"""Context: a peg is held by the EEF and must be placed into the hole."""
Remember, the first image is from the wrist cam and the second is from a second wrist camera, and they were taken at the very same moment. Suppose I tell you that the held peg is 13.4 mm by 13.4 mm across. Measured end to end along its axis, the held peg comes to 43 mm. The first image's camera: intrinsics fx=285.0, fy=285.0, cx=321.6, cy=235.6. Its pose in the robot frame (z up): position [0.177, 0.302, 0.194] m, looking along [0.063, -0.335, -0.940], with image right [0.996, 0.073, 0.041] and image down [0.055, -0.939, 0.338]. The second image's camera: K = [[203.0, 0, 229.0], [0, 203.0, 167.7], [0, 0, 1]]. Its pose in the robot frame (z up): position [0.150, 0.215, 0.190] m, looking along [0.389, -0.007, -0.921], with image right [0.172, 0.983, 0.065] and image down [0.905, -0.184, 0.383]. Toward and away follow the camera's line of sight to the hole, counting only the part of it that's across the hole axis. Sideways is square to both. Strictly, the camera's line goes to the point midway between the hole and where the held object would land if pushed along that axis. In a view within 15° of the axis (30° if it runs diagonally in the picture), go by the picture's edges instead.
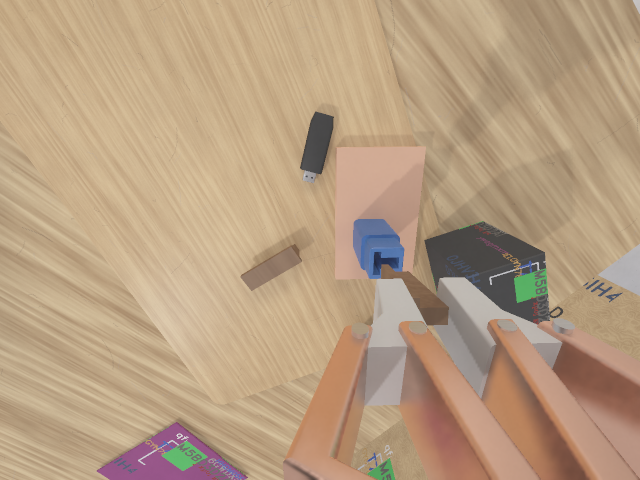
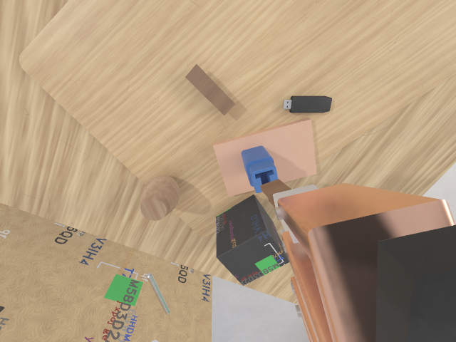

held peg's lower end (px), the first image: (394, 277)

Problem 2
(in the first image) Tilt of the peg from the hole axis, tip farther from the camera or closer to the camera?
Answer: farther

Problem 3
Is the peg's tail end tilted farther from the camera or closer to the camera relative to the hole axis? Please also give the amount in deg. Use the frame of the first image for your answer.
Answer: closer, 9°
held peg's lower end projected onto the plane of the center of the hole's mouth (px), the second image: (265, 180)
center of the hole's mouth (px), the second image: (265, 180)
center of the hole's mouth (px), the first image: (386, 263)
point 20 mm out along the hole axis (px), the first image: (397, 281)

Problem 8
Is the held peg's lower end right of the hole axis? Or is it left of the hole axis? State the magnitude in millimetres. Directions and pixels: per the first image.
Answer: 0.0 mm
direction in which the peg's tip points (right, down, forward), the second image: [-0.23, -0.31, 0.92]
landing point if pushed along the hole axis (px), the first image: (386, 263)
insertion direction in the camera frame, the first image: [-0.04, -0.34, 0.94]
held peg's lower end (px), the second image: (271, 190)
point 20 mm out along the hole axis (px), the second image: (272, 193)
